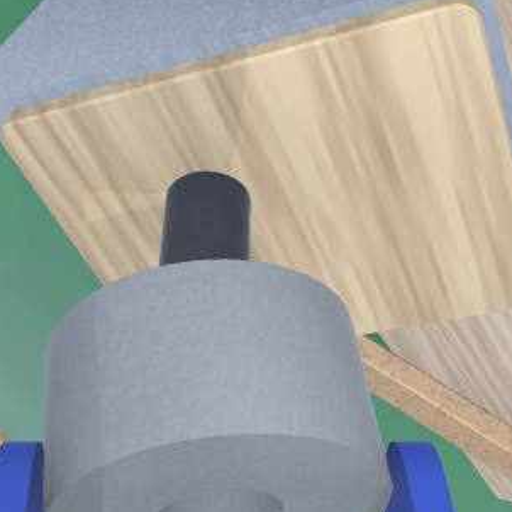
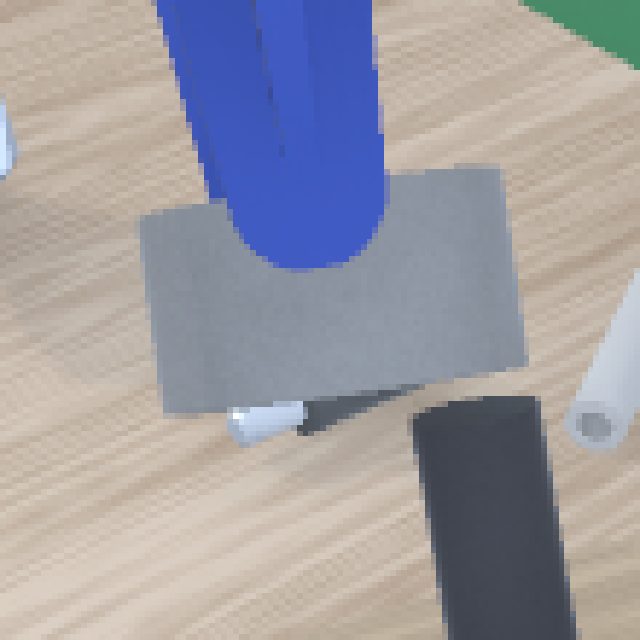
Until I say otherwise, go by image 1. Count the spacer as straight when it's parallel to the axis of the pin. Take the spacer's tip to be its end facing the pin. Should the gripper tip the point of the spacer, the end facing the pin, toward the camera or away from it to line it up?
Away from it
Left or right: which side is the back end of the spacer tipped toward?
Right
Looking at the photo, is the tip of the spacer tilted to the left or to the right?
To the left.
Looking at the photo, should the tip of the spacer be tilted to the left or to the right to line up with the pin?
To the right.
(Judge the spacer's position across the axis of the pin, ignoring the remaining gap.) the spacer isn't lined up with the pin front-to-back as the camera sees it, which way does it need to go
back, away from the camera
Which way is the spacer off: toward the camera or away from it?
Toward the camera, 13 mm.
